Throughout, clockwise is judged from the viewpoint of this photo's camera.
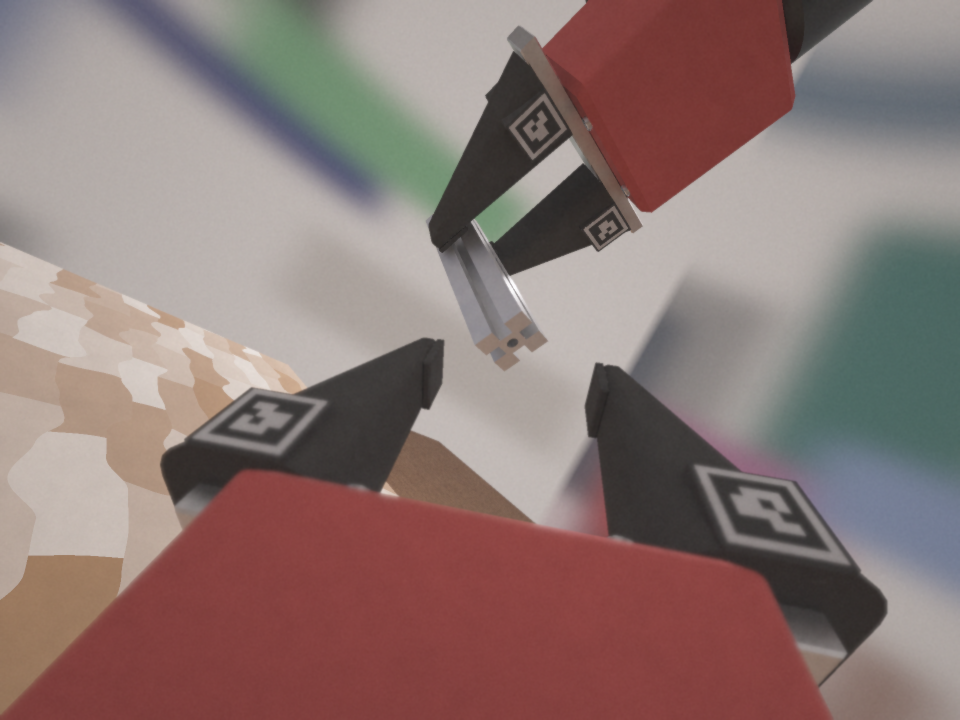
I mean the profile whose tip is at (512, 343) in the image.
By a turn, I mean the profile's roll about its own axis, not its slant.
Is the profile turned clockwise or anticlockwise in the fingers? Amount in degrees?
5° clockwise

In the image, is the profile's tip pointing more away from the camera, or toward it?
Toward

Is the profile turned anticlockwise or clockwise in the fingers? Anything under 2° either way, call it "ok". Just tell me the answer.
Clockwise
